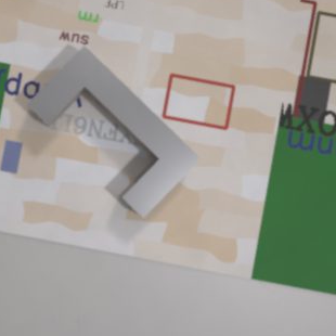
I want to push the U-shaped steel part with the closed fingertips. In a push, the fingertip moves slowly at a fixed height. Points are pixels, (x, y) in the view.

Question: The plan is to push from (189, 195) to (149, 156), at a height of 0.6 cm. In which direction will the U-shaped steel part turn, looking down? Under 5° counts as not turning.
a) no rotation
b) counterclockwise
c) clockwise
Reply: a
